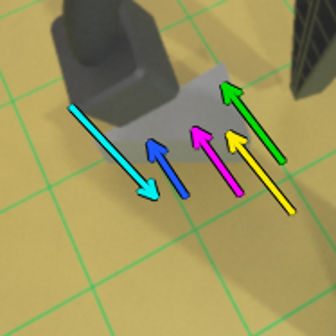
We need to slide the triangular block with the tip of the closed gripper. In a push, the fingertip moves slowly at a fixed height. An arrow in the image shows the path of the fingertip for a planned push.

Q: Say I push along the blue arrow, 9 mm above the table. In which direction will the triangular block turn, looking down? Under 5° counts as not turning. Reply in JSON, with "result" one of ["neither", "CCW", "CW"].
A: {"result": "CW"}
